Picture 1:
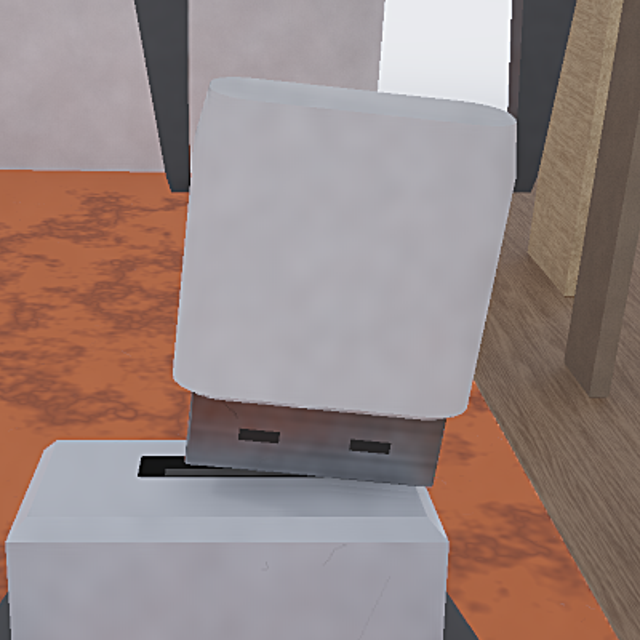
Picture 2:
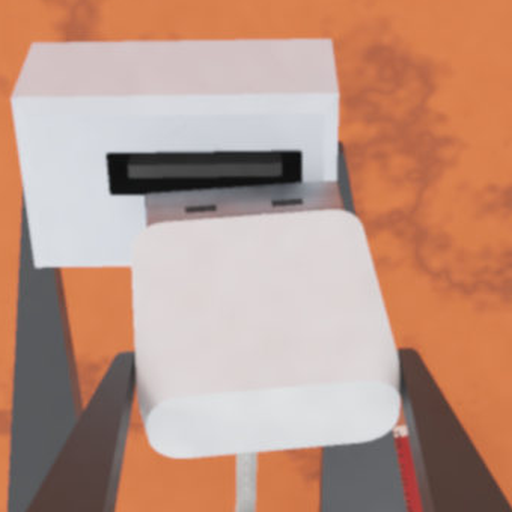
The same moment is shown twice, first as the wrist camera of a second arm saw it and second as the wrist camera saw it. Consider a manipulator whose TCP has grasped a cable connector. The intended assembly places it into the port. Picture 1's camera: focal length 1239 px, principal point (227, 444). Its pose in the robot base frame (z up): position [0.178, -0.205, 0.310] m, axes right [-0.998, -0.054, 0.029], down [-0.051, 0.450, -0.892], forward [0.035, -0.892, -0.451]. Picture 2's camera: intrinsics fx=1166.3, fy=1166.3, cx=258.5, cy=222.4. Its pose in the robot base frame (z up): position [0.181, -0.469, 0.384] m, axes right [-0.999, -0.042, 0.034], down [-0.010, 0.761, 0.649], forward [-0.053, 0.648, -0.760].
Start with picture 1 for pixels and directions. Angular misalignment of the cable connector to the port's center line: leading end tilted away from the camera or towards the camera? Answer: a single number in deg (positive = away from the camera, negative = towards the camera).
7.6
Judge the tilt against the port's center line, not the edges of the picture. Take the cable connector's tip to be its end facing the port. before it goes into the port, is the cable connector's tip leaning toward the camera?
no
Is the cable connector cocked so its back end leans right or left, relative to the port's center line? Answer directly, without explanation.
right
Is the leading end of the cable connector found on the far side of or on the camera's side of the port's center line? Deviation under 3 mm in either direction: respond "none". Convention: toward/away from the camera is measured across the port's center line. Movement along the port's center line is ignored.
camera's side
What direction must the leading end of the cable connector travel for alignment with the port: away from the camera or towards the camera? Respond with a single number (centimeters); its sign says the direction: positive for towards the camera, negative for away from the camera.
-0.4
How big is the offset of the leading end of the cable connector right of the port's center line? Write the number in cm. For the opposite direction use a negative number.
0.6
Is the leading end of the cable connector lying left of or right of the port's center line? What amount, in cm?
right, 0.6 cm
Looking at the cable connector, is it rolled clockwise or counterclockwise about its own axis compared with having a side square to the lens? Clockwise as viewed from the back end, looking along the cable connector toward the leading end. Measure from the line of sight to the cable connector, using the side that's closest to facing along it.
counterclockwise
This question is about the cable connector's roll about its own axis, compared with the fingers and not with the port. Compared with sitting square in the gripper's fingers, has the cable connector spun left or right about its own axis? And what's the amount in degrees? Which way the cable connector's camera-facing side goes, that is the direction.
left, 0.4 degrees
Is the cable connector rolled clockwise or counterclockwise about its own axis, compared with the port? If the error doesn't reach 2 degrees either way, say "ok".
ok
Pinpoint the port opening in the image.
(260, 466)
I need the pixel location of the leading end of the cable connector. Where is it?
(307, 462)
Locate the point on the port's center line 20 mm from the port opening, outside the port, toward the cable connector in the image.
(261, 318)
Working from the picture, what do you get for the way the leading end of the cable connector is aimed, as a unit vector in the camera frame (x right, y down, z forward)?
[-0.10, 0.89, 0.45]
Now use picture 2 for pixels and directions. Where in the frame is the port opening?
(204, 173)
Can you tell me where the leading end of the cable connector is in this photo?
(241, 204)
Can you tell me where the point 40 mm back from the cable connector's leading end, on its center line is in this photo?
(269, 386)
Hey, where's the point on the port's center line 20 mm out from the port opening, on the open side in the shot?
(200, 240)
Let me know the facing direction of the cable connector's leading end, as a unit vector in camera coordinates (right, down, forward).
[-0.11, -0.65, 0.76]
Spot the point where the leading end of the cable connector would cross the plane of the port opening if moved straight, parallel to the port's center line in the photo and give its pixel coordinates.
(241, 197)
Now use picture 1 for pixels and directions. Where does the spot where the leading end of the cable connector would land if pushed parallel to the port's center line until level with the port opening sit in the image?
(307, 478)
